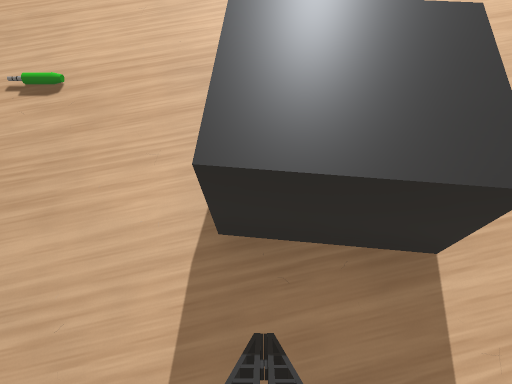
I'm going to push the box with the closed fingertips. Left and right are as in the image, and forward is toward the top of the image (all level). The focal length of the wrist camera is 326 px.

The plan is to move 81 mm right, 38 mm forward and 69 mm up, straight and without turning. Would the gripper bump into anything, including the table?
No.

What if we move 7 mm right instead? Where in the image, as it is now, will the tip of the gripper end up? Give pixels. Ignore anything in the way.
(278, 337)

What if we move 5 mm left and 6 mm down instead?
(252, 338)

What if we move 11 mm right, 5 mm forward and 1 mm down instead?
(285, 326)

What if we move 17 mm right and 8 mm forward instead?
(299, 320)

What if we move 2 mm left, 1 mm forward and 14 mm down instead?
(260, 336)

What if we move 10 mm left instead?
(242, 338)

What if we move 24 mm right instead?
(313, 338)
